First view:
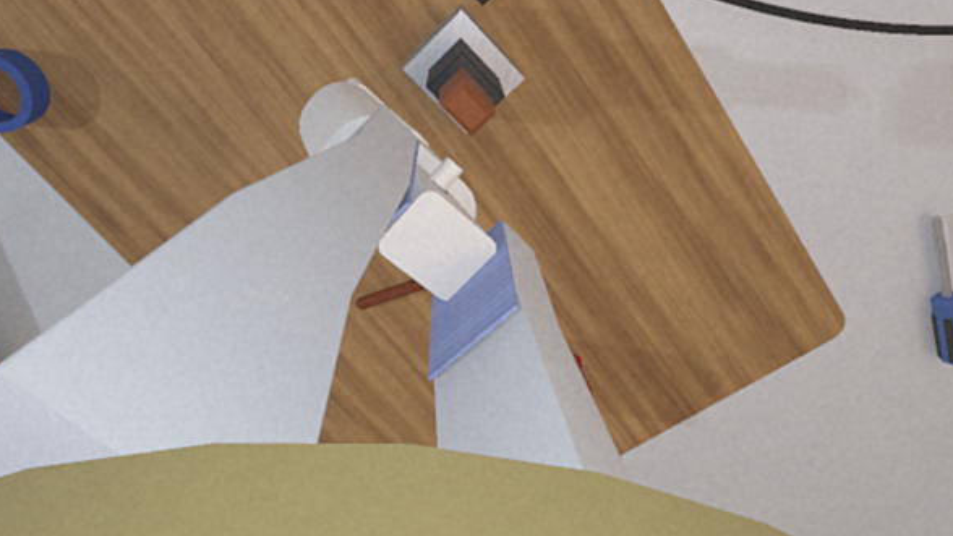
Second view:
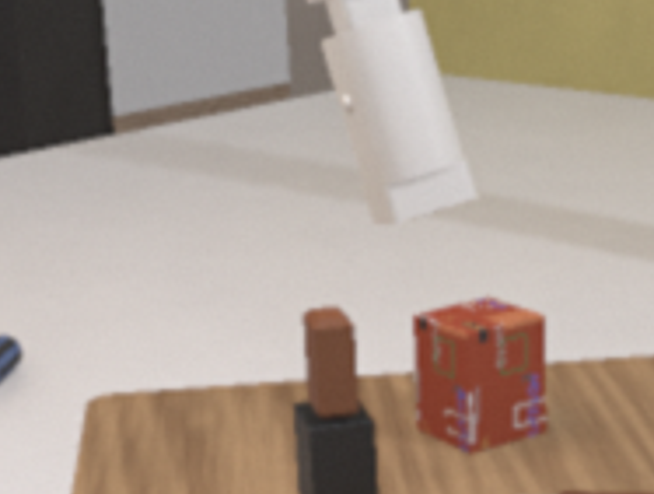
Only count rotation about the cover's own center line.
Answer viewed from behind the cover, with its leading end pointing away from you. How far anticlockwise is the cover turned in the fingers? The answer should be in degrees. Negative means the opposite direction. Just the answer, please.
2
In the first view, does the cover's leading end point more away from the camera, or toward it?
away
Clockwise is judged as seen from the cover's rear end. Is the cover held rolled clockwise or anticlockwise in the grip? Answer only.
anticlockwise
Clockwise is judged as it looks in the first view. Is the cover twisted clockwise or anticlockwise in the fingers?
anticlockwise
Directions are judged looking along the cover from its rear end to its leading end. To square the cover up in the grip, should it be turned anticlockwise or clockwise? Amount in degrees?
clockwise, 2 degrees
